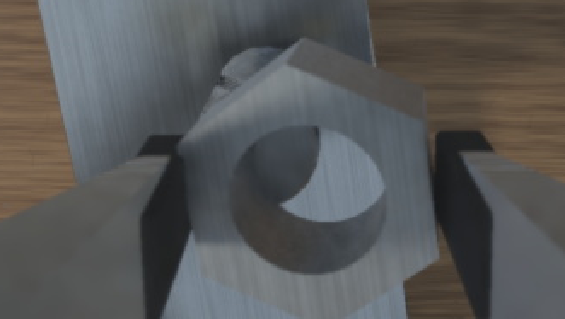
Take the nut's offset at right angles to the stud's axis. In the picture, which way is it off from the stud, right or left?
right

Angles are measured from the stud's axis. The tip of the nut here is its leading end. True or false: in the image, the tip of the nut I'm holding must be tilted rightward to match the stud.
False

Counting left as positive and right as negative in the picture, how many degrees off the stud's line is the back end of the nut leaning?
8°

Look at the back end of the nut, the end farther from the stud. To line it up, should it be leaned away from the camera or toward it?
Toward it
